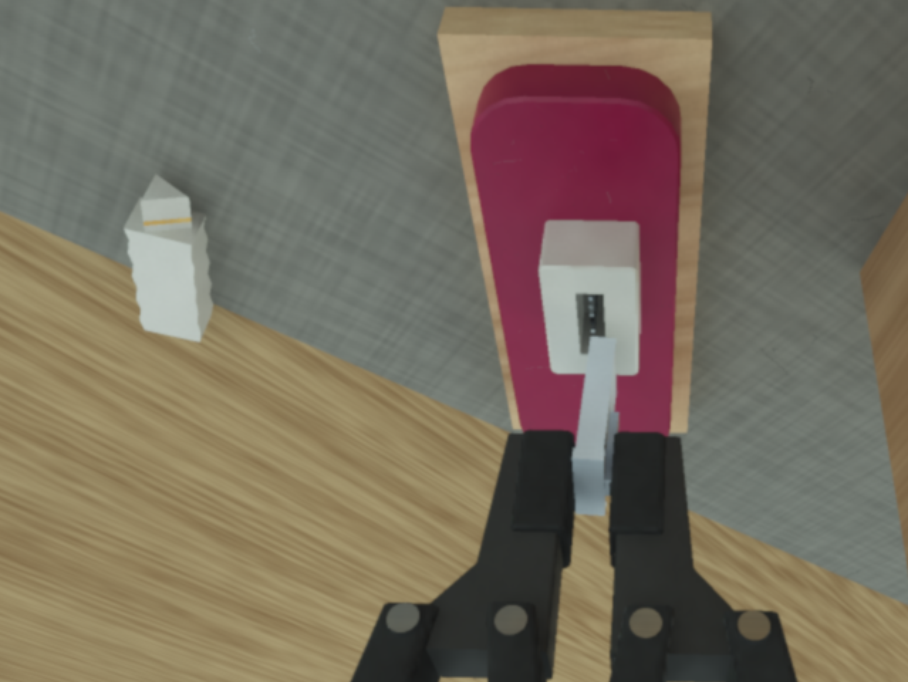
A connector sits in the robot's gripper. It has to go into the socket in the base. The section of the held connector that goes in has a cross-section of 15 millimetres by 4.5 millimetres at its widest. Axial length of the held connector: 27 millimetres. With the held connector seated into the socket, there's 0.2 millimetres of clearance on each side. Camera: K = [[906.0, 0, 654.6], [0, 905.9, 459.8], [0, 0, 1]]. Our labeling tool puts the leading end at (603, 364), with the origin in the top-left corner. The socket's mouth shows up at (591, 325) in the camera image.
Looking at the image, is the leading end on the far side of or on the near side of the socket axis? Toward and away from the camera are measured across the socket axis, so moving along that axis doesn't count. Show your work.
Leading end at (603, 364), socket at (591, 325)
Gap along the axis ≈ 2.4 mm
Pushed straight in, it lands at (604, 354)
Its miss has a component of 28.1 px to the far side
Scale that way ≈ 3.81 px/mm
Offset = 28.1 / 3.81 = 7.4 mm
So: Far side
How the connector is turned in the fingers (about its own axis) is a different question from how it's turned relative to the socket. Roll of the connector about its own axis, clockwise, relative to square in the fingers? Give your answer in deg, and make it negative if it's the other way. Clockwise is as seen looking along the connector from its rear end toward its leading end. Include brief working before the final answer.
Across its leading end, its midline runs from (591, 363) to (616, 365)
Square in the fingers, that would run from (591, 364) to (616, 365)
So it's rolled about 2° clockwise
So: 2
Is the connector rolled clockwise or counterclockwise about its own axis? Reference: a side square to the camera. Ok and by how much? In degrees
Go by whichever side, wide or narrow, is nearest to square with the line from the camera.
Counterclockwise, 5 degrees
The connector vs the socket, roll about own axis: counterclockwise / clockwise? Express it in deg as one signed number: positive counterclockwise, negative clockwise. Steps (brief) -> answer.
Across its leading end, its midline runs from (591, 363) to (616, 365)
Matched to the socket, that would run from (591, 364) to (616, 365)
So it's rolled about 2° clockwise
So: -2
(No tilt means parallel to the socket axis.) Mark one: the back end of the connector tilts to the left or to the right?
left
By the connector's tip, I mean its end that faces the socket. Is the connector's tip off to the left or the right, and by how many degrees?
The right, 2°
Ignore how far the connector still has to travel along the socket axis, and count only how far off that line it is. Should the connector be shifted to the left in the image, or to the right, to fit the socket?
It should be shifted to the left.
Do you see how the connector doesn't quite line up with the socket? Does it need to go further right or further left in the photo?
It needs to go further left.
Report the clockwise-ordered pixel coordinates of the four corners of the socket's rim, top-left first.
(575, 293), (603, 294), (606, 355), (580, 354)
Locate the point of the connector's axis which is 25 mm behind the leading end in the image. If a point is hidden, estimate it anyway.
(590, 477)
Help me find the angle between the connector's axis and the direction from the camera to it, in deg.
49 degrees
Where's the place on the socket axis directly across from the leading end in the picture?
(590, 335)
